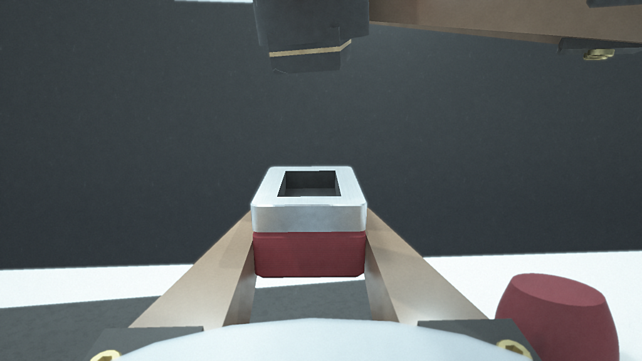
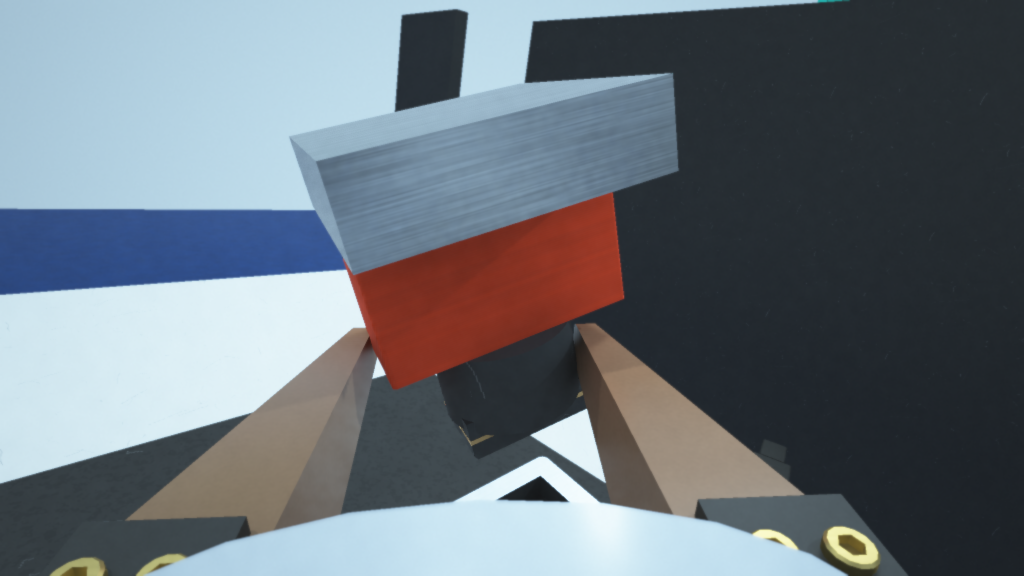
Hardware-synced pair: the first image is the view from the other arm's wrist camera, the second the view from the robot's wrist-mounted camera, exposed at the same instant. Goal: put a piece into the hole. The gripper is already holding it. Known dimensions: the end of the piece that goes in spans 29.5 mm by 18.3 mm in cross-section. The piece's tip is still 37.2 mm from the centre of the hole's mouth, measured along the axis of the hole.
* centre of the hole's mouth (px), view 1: [309, 181]
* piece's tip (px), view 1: [316, 65]
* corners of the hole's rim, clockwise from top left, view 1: [285, 170], [335, 170], [341, 196], [276, 196]
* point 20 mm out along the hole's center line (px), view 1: [309, 122]
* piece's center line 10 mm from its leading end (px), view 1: [313, 28]
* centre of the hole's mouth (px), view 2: [520, 518]
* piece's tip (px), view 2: [517, 414]
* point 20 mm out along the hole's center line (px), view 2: [520, 460]
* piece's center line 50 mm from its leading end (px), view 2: [475, 217]
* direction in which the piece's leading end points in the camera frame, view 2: [0.18, 0.90, 0.40]
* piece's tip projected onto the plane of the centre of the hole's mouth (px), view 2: [517, 528]
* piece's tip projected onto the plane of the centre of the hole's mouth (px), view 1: [317, 184]
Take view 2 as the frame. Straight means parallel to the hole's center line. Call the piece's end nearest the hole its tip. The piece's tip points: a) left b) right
b
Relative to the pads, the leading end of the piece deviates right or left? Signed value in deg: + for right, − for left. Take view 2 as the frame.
11
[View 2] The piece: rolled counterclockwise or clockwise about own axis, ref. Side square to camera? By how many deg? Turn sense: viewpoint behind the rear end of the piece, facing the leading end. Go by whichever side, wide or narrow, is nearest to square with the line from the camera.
counterclockwise, 18°
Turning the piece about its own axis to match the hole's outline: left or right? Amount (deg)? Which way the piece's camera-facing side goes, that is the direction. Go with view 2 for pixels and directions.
right, 11°
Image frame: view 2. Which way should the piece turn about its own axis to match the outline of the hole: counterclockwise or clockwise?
counterclockwise
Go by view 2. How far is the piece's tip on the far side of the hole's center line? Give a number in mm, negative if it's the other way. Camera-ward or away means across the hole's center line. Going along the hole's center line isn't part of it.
-4
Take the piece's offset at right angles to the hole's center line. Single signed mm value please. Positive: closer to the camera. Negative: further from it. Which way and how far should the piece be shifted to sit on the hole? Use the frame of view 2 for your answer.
-4
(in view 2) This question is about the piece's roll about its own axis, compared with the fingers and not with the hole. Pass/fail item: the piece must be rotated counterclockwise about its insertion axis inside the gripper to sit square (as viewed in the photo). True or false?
False
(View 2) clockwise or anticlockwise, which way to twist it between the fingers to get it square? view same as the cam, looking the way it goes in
clockwise
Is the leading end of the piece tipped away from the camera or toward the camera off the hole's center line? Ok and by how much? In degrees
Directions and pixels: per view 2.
away, 1°
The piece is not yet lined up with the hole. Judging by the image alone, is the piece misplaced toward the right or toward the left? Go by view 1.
Toward the right
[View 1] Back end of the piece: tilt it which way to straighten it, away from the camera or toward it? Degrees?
Away from the camera, 9°
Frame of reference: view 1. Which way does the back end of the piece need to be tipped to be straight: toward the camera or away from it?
The back end needs to be tipped away from the camera.
